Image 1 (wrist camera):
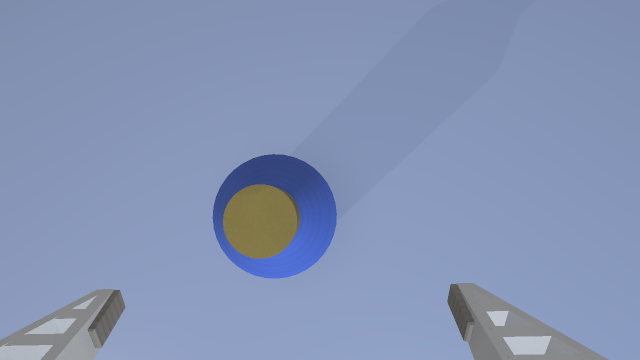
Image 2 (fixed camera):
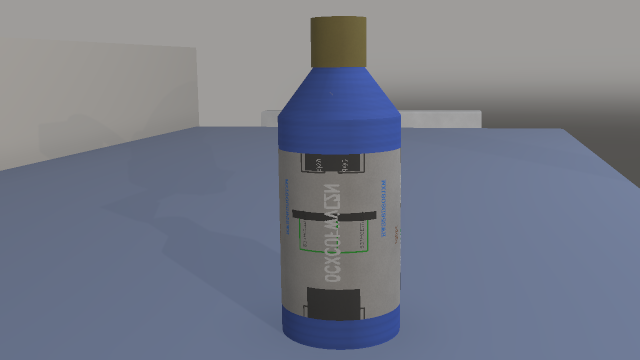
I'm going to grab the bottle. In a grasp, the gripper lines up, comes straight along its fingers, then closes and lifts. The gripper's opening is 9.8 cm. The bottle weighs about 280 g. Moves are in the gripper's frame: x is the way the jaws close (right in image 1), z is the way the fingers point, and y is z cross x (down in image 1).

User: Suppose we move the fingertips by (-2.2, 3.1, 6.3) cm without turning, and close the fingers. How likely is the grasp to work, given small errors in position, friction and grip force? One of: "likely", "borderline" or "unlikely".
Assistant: unlikely
